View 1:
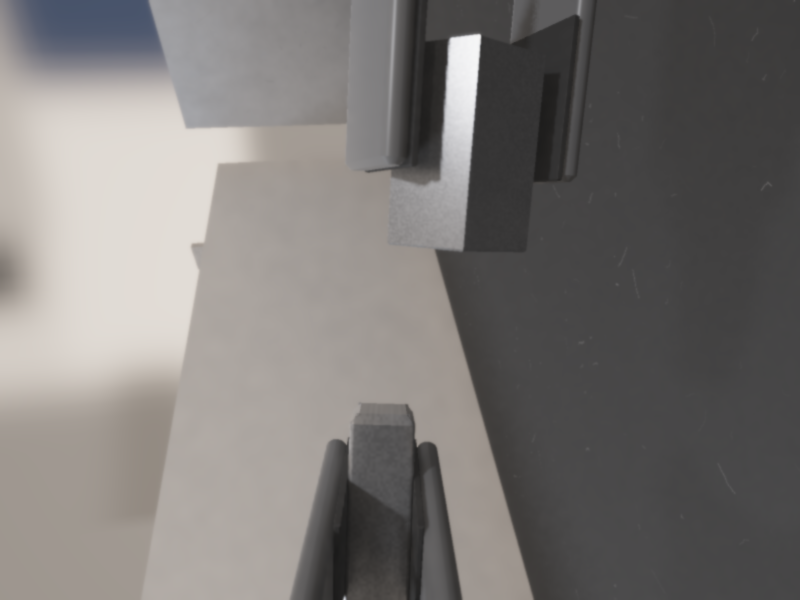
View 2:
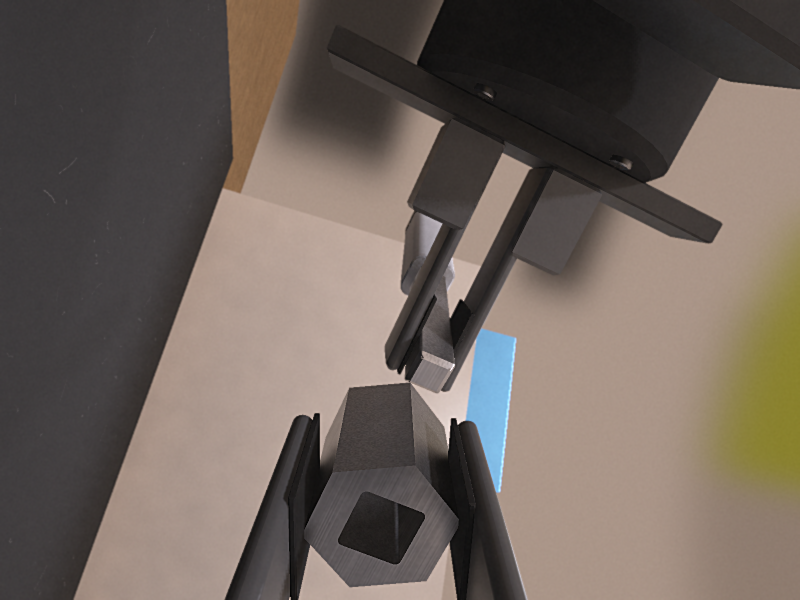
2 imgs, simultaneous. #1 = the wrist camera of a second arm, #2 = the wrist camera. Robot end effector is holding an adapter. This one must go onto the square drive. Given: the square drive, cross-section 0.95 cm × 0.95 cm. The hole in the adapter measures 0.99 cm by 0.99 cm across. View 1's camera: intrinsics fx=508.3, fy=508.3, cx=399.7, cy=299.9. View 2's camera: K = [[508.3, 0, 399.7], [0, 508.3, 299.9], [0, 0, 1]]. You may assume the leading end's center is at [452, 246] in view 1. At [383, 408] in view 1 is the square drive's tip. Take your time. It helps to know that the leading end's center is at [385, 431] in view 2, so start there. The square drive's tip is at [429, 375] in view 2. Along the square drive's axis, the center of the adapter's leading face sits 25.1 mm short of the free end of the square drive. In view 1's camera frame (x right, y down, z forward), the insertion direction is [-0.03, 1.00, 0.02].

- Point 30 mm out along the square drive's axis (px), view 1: [390, 211]
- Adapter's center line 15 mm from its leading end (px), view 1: [459, 144]
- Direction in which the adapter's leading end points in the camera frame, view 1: [-0.06, 0.98, 0.17]
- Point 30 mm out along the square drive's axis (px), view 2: [431, 464]
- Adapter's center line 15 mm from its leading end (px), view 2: [383, 479]
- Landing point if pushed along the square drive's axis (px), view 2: [392, 362]
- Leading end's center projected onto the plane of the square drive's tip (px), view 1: [446, 409]

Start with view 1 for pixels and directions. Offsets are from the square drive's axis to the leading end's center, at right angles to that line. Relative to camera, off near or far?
Far

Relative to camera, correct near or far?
Near

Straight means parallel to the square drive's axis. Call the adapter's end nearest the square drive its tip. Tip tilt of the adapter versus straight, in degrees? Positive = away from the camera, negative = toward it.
+8.8°

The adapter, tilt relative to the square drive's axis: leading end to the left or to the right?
Left

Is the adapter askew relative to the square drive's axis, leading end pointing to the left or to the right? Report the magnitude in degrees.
Left, 1.7°

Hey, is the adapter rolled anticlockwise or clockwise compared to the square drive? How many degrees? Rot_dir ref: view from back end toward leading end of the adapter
Anticlockwise, 0.3°

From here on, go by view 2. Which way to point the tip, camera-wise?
Toward the camera.
